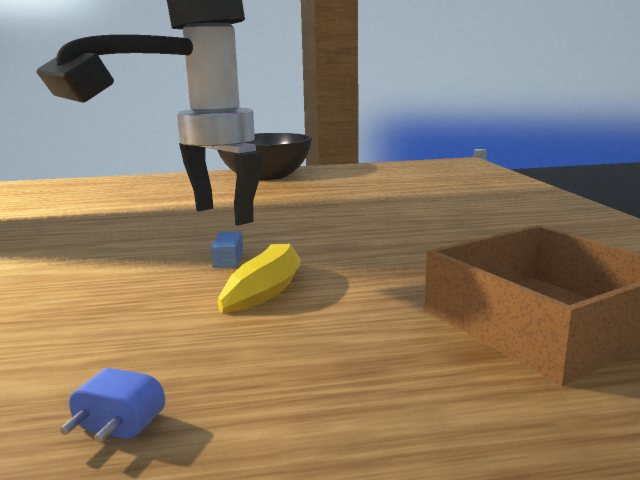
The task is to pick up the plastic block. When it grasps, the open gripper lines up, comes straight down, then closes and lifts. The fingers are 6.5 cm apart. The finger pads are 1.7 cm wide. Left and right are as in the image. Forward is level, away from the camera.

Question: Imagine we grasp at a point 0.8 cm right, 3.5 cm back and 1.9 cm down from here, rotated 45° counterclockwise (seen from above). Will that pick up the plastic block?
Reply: Yes.
